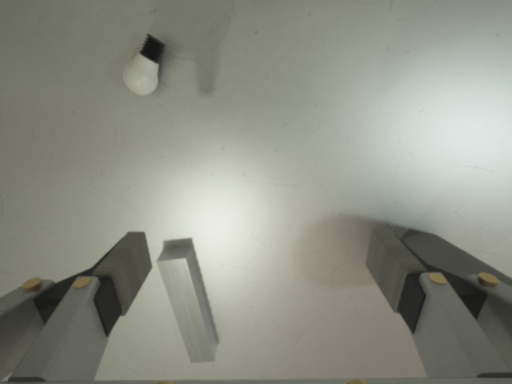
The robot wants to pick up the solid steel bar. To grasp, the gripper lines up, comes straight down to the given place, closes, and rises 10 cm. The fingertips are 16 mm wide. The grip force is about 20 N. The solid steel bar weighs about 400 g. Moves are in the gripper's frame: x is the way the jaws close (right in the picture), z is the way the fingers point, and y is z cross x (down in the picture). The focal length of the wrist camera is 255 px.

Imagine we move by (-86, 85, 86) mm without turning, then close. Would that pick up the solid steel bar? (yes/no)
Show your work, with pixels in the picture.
Open fingertips: (105, 273) and (213, 271)
Their height above the table: 8 mm
Way in: clear.
The fingers overlap it by 9 mm from their tips.
Width at the pads: 29 mm
Once gripped, the pads press on it head-on.
Weight: about 400 g
Center of mass: (190, 309), 43 mm horizontally from the middle of where it's gripped
The pads can hold that.
Answer: yes

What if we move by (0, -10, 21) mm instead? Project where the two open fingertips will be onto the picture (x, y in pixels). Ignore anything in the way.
(161, 207) and (354, 204)

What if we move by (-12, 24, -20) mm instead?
(109, 331) and (347, 329)
